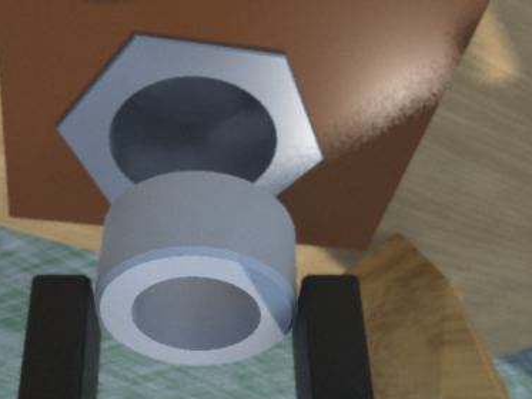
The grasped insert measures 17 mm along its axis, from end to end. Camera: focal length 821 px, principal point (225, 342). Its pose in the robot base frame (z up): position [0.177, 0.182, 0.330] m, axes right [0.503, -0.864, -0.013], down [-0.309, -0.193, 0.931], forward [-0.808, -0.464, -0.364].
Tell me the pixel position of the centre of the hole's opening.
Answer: (193, 144)
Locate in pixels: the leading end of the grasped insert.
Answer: (199, 239)
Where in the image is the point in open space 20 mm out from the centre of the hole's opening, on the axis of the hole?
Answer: (193, 214)
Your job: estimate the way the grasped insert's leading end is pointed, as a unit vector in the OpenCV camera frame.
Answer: [0.02, -0.84, 0.54]
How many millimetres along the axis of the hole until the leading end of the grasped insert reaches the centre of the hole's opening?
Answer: 36.4 mm
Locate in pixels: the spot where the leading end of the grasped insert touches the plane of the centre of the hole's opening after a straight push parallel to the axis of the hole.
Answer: (198, 100)
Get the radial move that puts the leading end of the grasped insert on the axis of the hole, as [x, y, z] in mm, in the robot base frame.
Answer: [-10.8, -4.6, 2.4]
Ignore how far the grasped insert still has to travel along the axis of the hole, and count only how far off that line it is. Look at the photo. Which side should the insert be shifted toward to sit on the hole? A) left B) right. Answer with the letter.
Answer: A
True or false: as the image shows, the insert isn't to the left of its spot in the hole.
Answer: True
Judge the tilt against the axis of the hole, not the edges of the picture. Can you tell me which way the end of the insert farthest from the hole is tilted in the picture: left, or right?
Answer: Left
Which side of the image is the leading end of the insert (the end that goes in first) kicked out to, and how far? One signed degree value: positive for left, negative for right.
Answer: -2°
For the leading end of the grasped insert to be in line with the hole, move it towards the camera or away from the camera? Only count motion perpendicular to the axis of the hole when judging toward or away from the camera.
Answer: Away
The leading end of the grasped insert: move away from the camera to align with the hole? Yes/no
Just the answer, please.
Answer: Yes
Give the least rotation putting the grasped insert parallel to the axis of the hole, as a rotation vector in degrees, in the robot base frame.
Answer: [2, 1, 0]
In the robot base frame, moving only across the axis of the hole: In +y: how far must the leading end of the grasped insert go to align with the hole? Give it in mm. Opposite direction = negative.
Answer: -4.6
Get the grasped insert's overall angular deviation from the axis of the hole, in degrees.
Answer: 2°
